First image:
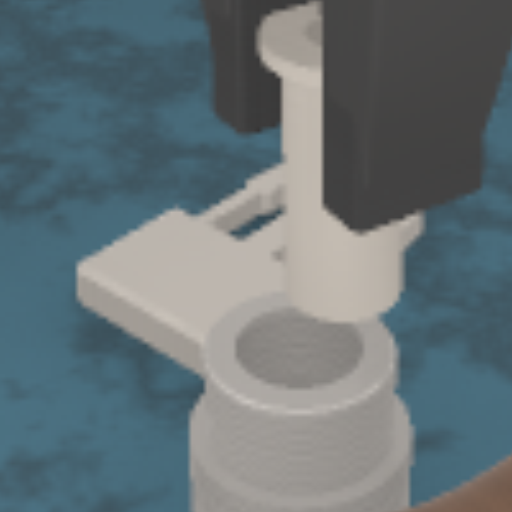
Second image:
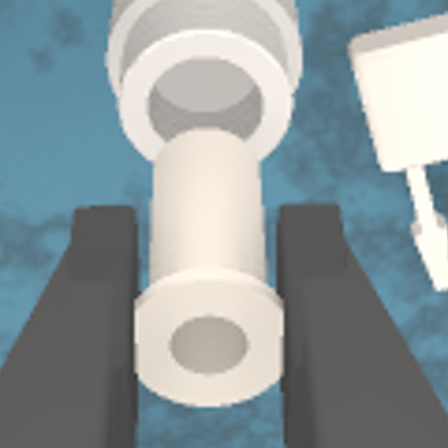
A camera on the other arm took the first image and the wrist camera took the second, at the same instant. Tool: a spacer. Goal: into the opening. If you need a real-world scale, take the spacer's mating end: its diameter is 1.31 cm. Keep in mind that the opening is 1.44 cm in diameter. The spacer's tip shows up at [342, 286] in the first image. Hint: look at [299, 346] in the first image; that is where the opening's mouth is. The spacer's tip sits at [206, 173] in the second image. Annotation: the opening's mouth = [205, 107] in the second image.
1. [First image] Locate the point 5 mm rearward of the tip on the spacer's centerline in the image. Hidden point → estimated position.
[342, 249]

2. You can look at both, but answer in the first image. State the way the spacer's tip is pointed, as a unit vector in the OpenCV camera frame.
[0.02, 0.90, 0.43]

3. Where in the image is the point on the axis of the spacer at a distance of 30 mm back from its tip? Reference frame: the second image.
[208, 333]

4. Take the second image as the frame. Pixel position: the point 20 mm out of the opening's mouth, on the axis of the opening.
[206, 200]

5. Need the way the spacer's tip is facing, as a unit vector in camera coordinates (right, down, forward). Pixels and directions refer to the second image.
[-0.02, -0.66, 0.75]

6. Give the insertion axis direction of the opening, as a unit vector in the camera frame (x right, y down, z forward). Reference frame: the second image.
[-0.02, -0.66, 0.75]

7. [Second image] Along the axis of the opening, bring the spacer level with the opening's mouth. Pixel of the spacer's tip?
[206, 146]

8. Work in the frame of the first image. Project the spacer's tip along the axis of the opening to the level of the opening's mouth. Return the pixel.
[342, 329]

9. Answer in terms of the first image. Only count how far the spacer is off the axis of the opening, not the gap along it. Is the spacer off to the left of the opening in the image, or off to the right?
It's off to the right.

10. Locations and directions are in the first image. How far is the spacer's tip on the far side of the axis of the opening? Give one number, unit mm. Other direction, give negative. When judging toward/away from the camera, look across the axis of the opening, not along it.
3.2

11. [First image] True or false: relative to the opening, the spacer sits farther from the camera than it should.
True
